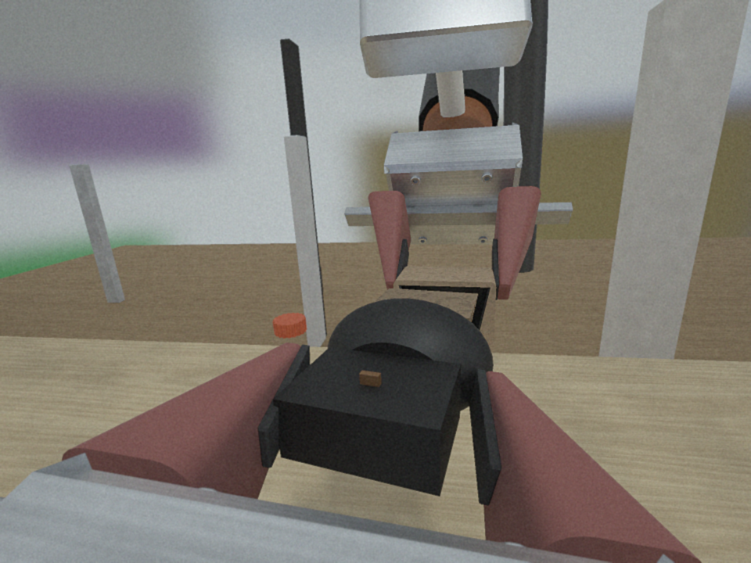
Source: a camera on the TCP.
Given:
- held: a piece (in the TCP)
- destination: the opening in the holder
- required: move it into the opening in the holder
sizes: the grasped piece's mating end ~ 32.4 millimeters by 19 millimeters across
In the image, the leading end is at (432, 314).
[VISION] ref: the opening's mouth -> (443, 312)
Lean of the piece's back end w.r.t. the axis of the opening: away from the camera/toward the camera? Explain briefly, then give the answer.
Leading end at (432, 314)
50 mm back along its center line: (390, 383)
If it were straight, that would be at (413, 385)
The difference has a component of 5.3 px away from the camera
At about 3.52 px/mm, that's 5.3 / 3.52 = 1.5 mm
Its back end leans asin(1.5 / 50) = 2° that way, so its leading end points toward the camera
=> away
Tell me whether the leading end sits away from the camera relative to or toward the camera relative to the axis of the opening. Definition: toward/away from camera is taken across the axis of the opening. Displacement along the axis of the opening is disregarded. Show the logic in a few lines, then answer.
Leading end at (432, 314), opening at (443, 312)
Gap along the axis ≈ 15.2 mm
Pushed straight in, it lands at (436, 301)
Its miss has a component of 9.2 px toward the camera
Scale that way ≈ 2.31 px/mm
Offset = 9.2 / 2.31 = 4.0 mm
=> toward
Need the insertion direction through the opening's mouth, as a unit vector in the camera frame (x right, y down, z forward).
[0.23, -0.27, 0.94]
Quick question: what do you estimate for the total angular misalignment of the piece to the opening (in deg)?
7°
